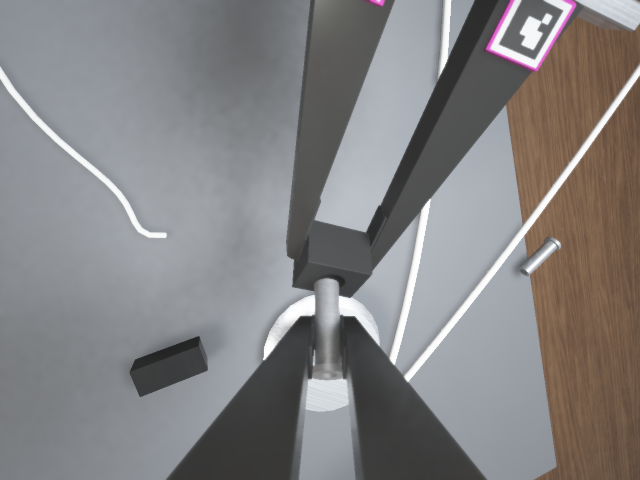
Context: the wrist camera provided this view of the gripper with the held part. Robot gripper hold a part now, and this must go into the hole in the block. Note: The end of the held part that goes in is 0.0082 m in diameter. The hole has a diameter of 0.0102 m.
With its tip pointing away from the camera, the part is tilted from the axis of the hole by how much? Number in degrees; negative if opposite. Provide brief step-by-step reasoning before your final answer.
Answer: If it were straight, the part would be seen about 60° from end-on
It's seen about 63° from end-on
Its rear end leans 63 - 60 = 3° away from the camera, so its tip points towards the camera
Answer: -3
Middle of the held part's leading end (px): (326, 284)
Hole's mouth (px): (330, 282)
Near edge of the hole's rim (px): (330, 274)
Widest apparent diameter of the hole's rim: 29 px
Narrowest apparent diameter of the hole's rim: 15 px
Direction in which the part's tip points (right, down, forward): [-0.01, -0.83, 0.56]
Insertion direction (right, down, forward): [0.02, -0.81, 0.59]
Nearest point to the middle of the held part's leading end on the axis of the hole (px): (330, 286)
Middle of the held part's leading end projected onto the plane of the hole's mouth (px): (326, 279)
